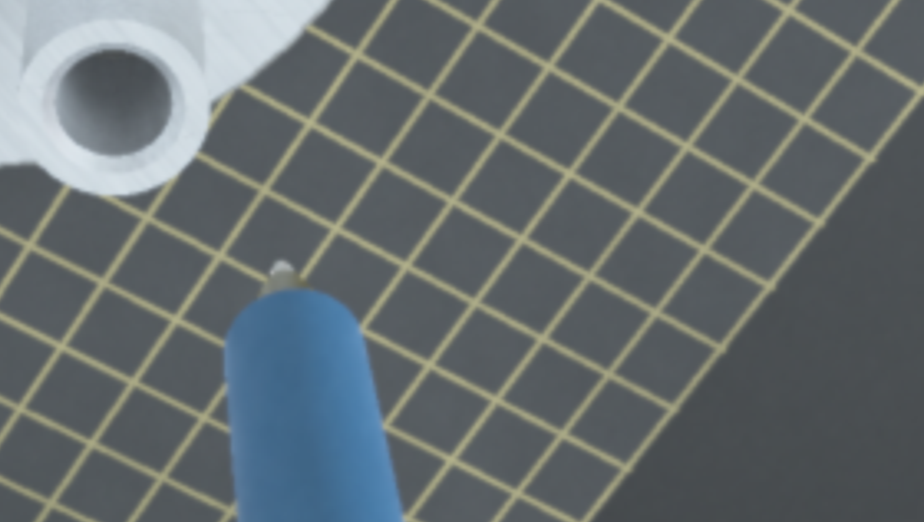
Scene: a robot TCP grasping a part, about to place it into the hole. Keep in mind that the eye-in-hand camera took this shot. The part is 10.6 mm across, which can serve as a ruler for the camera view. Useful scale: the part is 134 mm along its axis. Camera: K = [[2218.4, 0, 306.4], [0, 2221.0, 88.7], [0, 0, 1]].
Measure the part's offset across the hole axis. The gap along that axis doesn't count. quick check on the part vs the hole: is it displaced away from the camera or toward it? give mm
away from the camera, 1.3 mm
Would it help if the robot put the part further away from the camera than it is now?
No
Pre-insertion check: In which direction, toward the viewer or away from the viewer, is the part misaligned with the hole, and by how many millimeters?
Away from the viewer, 1.3 mm
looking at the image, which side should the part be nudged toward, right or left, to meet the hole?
left
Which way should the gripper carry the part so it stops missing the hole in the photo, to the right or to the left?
It should carry it to the left.
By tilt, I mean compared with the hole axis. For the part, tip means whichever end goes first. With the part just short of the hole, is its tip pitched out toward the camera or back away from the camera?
Back away from the camera
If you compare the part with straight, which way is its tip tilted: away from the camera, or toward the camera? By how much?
Away from the camera, 4 degrees
